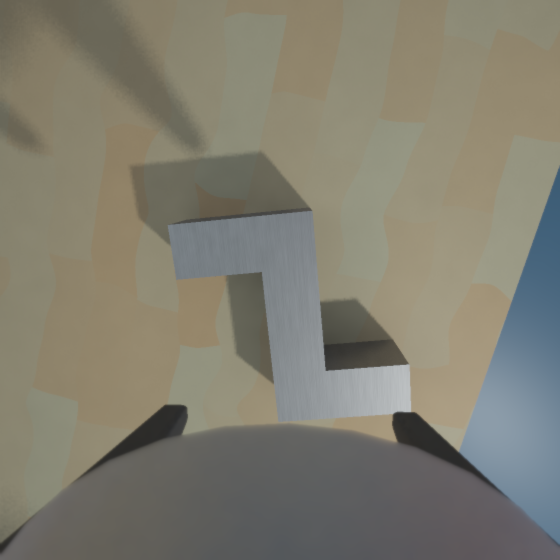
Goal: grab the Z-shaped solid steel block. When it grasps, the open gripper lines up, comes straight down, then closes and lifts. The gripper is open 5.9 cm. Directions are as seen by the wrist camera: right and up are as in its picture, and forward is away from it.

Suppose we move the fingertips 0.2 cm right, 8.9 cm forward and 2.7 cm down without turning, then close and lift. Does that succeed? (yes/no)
no

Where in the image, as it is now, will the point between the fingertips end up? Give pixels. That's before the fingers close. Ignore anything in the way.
(288, 411)

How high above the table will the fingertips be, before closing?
2.0 cm

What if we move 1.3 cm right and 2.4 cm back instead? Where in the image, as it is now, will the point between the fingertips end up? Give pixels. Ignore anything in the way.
(347, 451)

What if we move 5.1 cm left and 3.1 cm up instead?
(113, 308)

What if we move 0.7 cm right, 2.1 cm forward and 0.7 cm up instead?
(307, 376)

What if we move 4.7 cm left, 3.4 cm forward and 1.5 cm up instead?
(159, 345)
